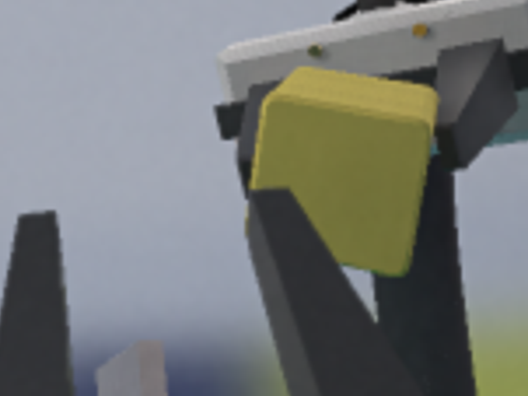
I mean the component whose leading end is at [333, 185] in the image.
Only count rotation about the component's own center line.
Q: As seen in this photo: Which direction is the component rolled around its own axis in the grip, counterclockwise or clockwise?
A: Clockwise
